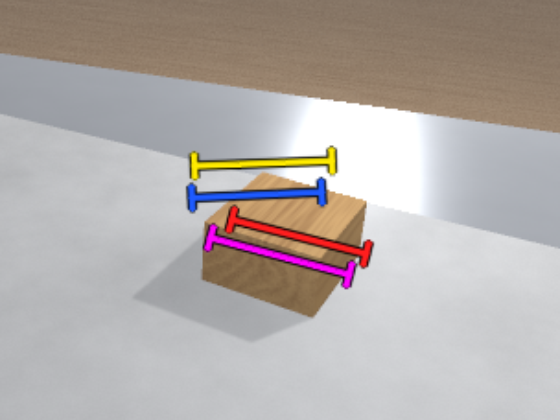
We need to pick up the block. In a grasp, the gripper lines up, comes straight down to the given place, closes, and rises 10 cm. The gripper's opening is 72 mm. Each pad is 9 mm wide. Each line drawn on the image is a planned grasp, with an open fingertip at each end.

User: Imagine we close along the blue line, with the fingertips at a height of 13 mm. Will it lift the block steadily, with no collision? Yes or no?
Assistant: No
